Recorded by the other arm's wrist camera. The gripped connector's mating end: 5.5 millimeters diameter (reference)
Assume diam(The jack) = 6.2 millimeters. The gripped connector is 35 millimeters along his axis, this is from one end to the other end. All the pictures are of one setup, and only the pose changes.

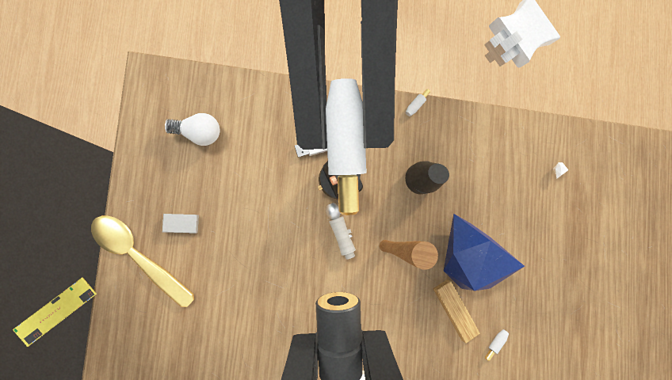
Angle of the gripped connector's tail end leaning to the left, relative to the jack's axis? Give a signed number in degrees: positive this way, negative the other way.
0

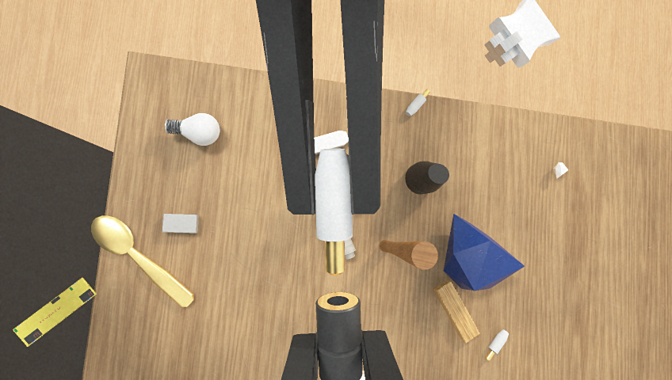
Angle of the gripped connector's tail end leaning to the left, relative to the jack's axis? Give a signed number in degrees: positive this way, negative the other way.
-1

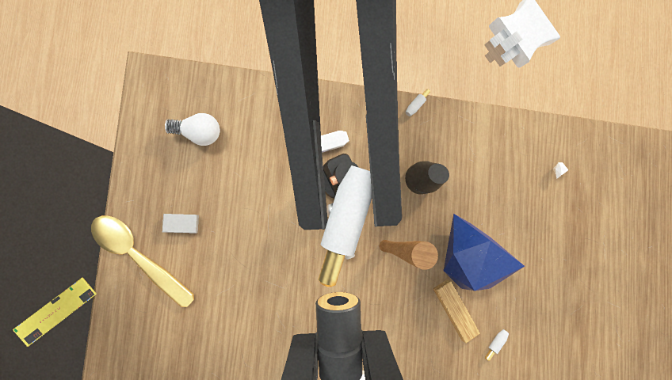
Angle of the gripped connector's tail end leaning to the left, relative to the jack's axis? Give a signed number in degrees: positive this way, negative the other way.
-20

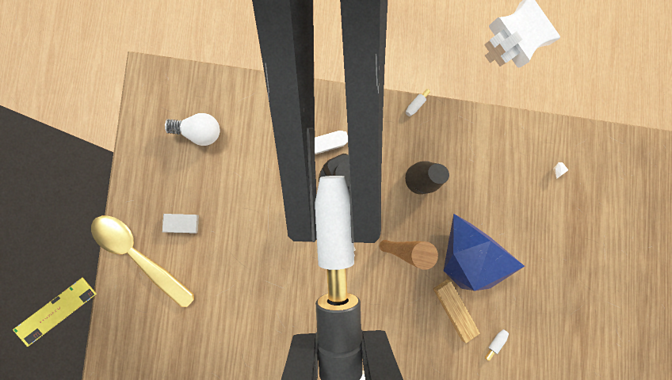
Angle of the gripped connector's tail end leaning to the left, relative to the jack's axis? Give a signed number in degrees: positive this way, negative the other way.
0

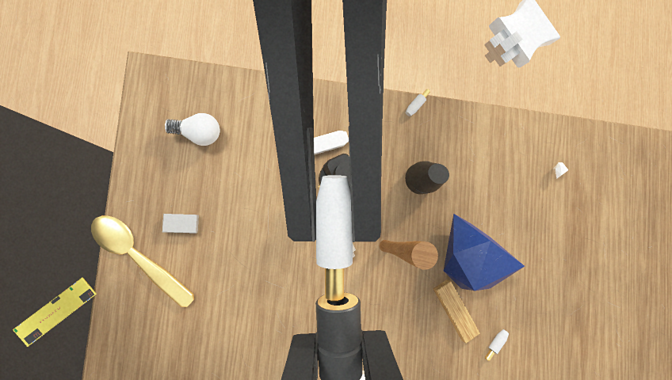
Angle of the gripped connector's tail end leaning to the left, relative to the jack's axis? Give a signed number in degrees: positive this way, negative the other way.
-2
